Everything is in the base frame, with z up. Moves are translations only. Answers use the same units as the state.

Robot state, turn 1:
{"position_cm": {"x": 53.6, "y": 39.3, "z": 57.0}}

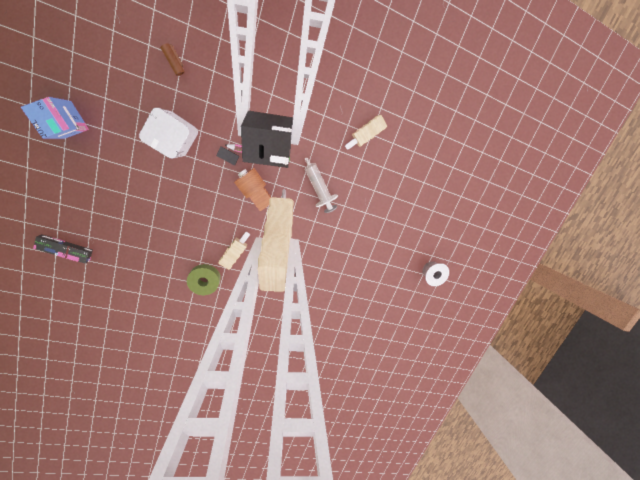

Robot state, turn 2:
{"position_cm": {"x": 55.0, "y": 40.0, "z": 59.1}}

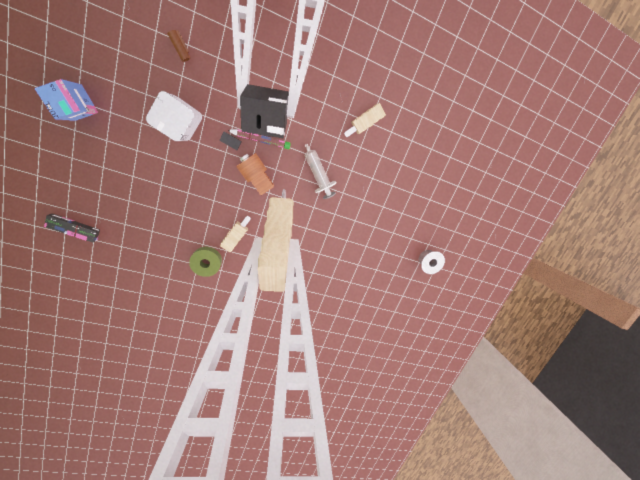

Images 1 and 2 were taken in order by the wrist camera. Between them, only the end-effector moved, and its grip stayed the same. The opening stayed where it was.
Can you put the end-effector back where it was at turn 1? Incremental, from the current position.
{"x": -1.4, "y": -0.7, "z": -2.1}
